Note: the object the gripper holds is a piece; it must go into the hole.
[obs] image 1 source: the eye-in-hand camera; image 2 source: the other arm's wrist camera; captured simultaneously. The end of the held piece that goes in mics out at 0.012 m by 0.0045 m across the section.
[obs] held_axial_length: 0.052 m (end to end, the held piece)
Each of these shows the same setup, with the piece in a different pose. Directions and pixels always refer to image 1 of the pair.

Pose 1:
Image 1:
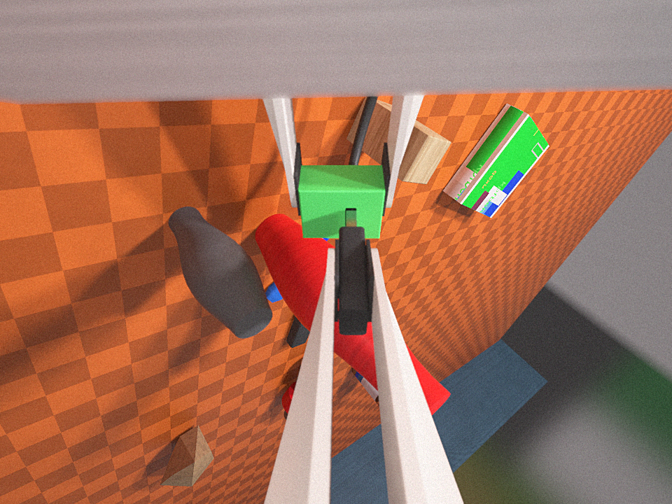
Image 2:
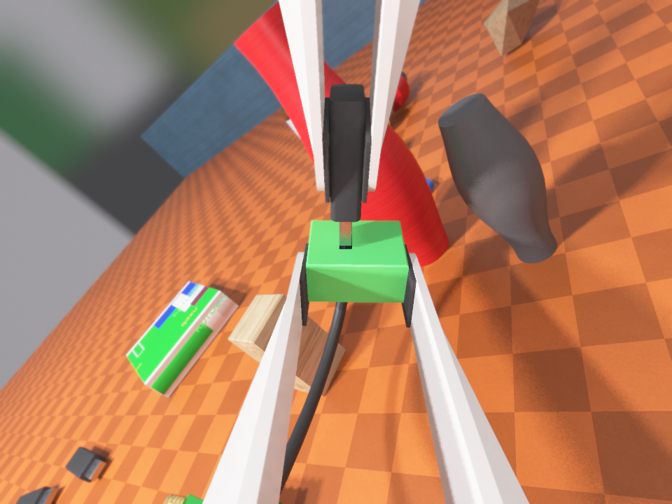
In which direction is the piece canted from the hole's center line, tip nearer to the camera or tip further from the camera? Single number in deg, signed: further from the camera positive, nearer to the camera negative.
0
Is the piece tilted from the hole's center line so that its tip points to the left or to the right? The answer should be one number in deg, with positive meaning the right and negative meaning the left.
0
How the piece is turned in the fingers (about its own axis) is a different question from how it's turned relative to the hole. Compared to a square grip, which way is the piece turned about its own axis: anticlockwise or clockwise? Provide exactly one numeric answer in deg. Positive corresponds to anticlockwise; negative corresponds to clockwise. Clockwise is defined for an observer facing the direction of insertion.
0
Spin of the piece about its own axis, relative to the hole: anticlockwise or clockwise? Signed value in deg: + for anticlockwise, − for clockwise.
0
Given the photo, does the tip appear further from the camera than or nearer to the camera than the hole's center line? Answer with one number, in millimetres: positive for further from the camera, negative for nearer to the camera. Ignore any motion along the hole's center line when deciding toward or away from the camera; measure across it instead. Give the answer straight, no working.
0.1
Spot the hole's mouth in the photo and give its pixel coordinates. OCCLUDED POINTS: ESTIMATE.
(350, 218)
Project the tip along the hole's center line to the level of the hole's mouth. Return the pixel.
(350, 218)
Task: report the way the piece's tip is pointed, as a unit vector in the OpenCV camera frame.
[0.01, -0.74, 0.67]

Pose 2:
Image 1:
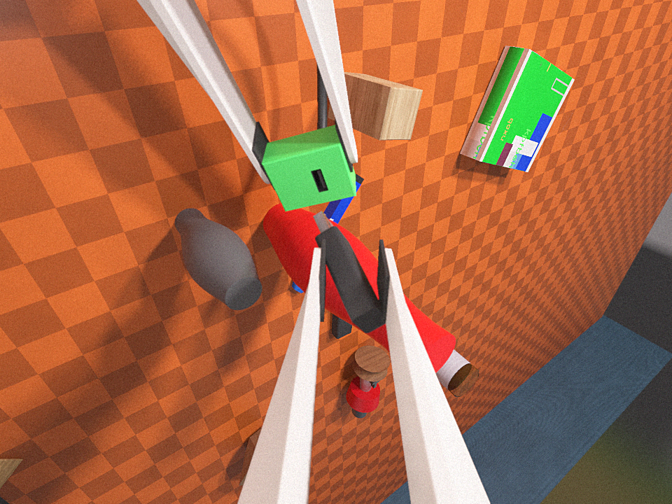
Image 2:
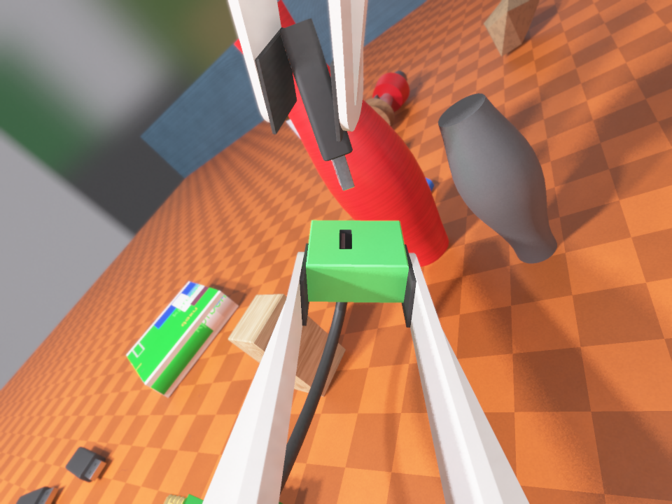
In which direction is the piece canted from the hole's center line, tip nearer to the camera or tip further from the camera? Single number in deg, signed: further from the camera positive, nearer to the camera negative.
-5
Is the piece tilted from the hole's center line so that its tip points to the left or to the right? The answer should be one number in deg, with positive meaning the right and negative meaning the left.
-21
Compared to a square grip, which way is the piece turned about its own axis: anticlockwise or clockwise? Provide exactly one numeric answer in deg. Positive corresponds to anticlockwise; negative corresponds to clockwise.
25
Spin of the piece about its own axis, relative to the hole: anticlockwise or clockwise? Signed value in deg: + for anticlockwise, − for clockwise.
10
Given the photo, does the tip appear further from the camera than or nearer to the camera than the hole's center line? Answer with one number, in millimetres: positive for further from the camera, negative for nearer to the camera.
7.2
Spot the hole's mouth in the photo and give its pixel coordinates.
(319, 180)
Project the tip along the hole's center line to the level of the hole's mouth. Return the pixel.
(324, 194)
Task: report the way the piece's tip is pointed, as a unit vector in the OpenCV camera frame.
[-0.34, -0.74, 0.58]

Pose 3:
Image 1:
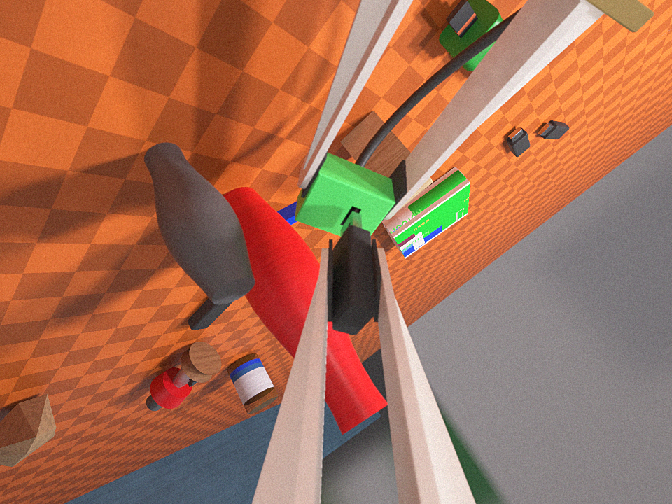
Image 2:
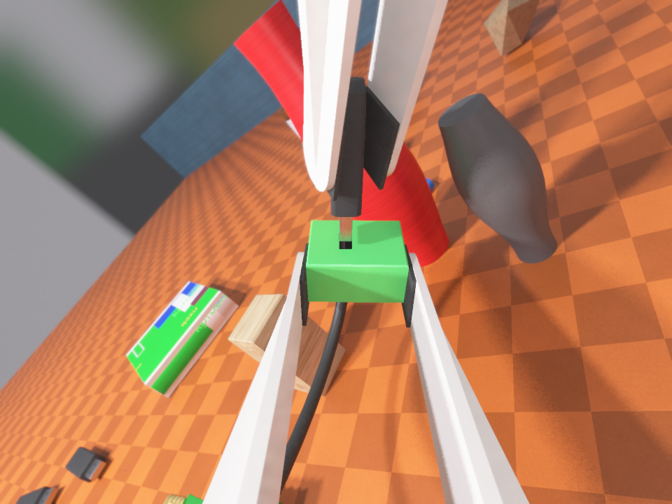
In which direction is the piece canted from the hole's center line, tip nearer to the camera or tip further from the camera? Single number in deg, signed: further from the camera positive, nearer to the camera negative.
0
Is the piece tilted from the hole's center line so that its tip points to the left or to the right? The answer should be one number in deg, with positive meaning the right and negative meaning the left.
0
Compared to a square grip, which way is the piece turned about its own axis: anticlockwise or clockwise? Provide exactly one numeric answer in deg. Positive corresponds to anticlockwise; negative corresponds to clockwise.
-25
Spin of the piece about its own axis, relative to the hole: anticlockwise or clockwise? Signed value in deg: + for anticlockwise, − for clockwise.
0
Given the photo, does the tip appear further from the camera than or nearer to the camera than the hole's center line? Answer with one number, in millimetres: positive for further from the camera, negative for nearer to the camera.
0.0
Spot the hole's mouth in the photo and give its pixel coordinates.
(350, 217)
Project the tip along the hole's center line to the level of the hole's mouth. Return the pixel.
(350, 217)
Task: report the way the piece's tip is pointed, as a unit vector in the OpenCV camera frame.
[0.02, -0.72, 0.70]
